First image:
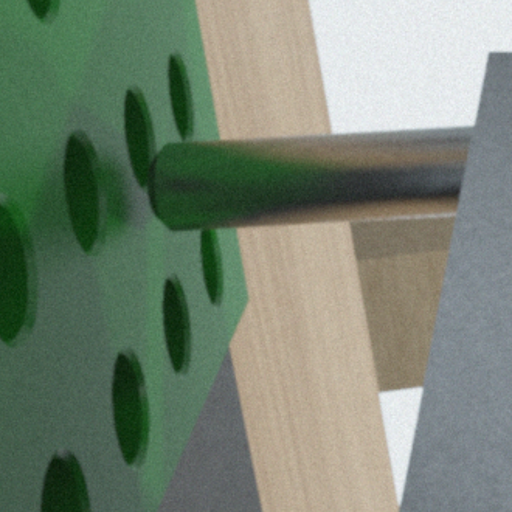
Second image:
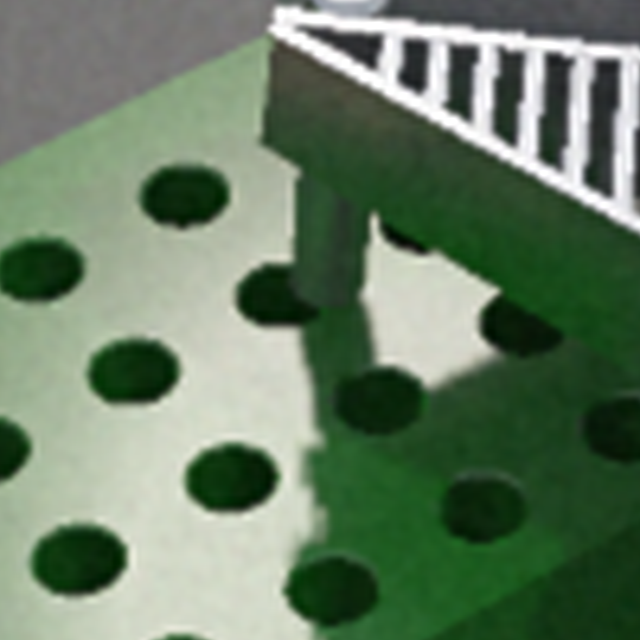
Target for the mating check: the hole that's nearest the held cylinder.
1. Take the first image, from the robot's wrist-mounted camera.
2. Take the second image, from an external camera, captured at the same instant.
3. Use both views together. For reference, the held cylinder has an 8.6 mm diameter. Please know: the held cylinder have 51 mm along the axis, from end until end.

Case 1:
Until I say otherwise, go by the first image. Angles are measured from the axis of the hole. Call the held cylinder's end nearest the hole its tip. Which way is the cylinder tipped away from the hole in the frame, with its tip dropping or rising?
rising

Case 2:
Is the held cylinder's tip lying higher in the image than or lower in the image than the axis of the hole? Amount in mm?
lower, 5.0 mm

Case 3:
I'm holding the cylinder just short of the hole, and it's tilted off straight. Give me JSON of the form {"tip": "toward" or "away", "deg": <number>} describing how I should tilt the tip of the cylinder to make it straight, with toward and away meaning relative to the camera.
{"tip": "toward", "deg": 7}

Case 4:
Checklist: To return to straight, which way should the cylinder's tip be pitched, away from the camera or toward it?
The tip should be pitched 7° toward the camera.

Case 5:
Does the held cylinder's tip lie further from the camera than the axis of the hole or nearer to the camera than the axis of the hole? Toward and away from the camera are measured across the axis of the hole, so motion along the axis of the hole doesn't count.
nearer

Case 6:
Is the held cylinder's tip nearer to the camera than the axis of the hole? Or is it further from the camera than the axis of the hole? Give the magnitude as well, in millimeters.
nearer, 2.2 mm
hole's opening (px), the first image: (140, 138)
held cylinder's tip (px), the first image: (159, 188)
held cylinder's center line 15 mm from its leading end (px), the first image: (312, 179)
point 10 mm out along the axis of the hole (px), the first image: (243, 126)
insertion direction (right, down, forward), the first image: [-0.99, 0.12, -0.07]
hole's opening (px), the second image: (280, 295)
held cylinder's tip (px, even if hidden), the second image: (328, 285)
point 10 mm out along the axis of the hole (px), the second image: (275, 233)
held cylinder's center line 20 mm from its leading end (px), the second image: (336, 170)
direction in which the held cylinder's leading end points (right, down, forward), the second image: [-0.12, 0.55, 0.83]
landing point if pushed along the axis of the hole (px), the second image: (329, 295)
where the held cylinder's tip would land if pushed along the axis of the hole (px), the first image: (141, 190)

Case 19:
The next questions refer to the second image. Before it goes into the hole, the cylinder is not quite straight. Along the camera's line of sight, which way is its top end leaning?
Toward the camera

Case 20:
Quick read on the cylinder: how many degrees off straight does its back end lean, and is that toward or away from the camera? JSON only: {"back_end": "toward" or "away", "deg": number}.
{"back_end": "toward", "deg": 5}
